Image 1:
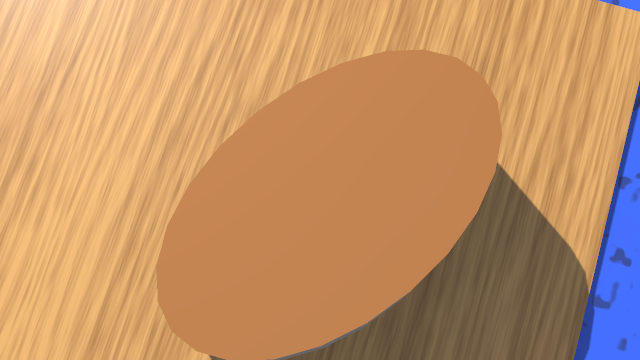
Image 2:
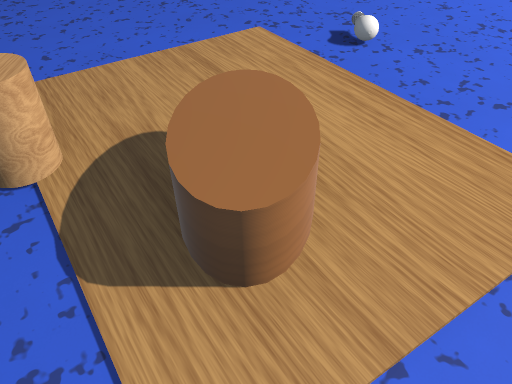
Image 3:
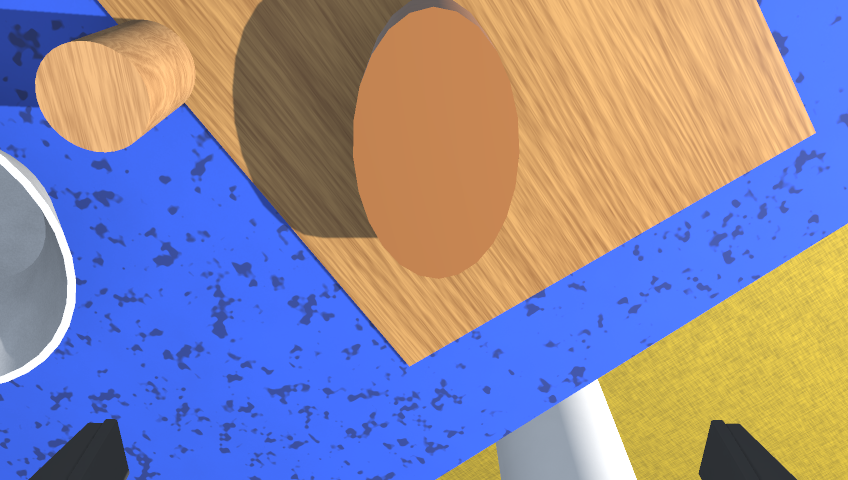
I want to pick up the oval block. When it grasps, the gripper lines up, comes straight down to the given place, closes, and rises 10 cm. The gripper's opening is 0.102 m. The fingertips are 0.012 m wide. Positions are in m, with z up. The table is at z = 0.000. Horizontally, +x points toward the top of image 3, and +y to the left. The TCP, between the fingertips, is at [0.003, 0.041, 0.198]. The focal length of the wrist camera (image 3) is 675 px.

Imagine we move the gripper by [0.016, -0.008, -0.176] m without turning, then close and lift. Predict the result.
It's held firmly, and lifts cleanly.
